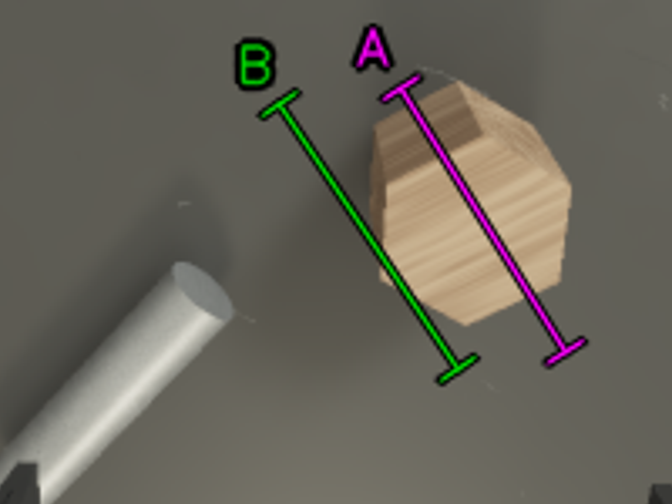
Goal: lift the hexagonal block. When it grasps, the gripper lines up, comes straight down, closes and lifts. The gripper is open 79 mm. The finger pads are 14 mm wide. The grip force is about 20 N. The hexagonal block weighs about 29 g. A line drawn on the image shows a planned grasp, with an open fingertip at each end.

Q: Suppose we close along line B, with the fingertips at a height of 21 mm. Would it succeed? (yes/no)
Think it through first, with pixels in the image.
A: Open fingertips: (279, 104) and (457, 369)
Way in: clear.
The fingers overlap it by 18 mm from their tips.
They meet a corner or a slope.
That's too steep for friction to hold.
Answer: no
